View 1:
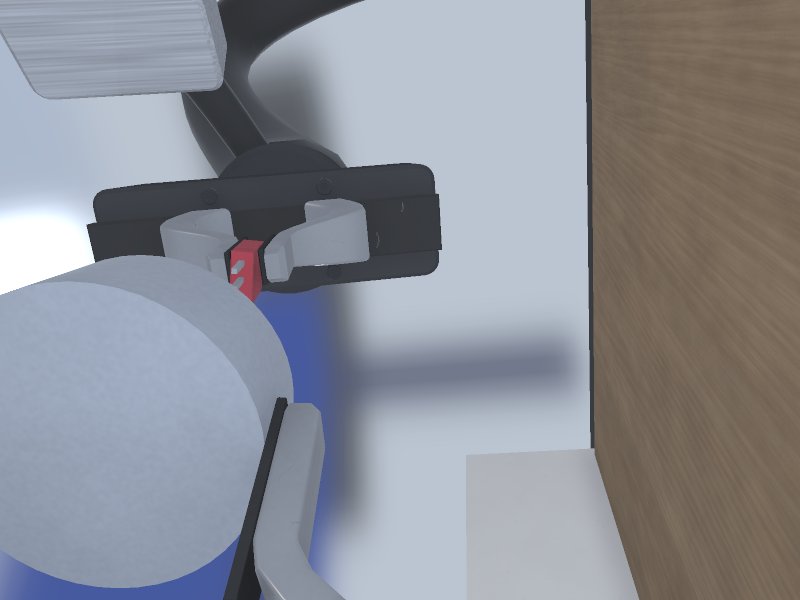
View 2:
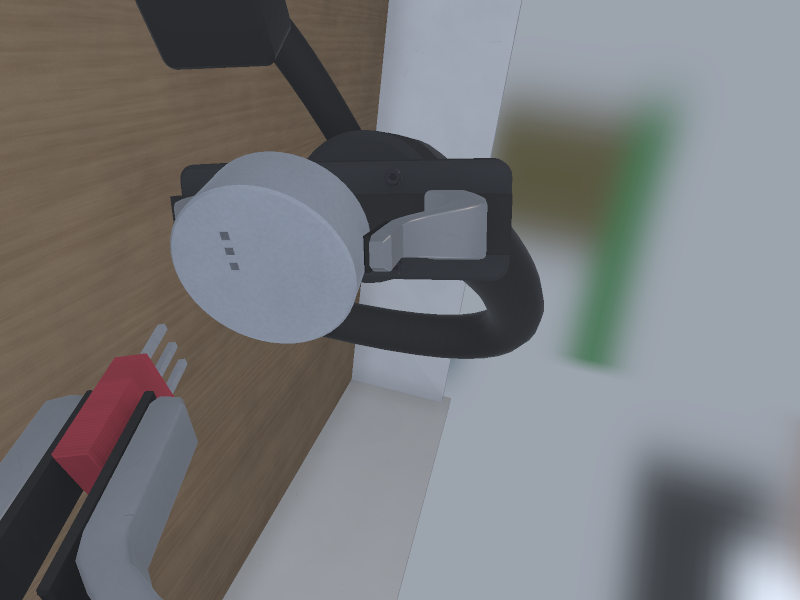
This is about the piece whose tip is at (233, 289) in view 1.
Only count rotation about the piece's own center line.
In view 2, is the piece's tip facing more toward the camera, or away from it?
away
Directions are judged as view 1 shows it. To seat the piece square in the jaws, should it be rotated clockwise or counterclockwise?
counterclockwise
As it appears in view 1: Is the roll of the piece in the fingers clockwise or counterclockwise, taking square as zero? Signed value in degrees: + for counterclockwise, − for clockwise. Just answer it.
-10.7
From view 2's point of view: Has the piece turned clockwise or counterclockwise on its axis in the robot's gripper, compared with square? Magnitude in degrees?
counterclockwise, 10.7 deg
